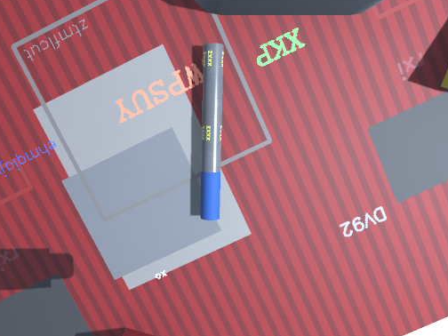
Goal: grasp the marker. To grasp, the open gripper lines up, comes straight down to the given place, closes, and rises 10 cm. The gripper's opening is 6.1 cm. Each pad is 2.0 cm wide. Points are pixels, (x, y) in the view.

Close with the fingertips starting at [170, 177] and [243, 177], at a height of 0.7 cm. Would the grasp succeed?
Yes
